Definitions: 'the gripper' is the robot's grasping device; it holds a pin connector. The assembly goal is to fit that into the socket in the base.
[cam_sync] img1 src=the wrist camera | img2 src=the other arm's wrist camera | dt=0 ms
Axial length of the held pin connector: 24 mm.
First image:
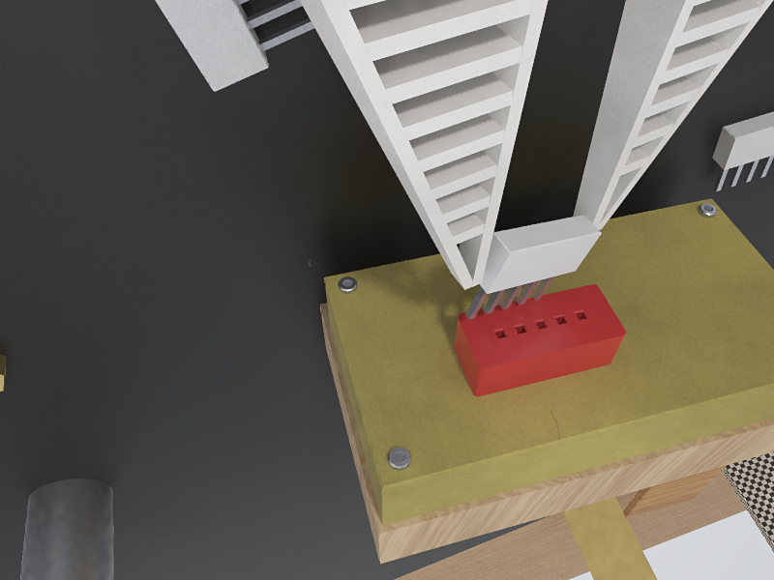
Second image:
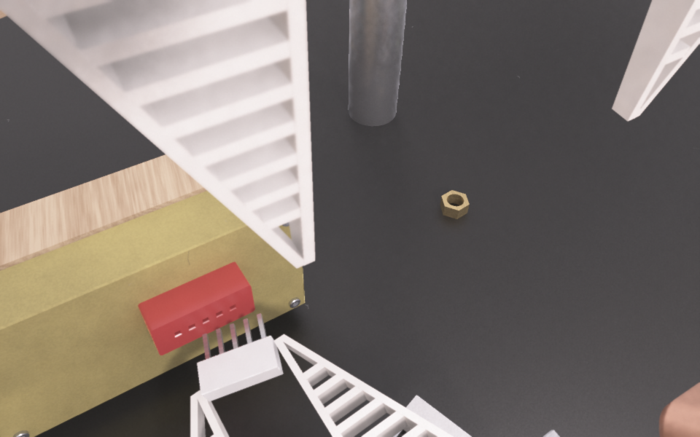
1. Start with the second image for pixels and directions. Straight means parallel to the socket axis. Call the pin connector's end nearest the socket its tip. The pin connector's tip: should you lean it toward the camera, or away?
toward
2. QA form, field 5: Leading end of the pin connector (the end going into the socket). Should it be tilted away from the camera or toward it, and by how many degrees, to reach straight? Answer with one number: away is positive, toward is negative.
-3°
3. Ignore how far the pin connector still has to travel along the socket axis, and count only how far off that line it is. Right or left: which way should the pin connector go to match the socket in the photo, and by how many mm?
Left, 7.0 mm
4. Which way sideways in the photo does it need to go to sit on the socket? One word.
left
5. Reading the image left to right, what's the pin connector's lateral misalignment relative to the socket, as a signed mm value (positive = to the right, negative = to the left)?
+7.0 mm
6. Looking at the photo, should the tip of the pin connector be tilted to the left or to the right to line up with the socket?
To the left.
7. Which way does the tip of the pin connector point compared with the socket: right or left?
Right
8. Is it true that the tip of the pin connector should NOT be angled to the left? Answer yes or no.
no
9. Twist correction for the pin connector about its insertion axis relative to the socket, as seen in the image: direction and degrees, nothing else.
clockwise 14°
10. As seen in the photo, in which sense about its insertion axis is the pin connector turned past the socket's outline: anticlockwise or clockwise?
anticlockwise
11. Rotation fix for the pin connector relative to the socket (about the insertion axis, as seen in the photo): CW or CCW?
CW
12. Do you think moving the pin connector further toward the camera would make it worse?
No
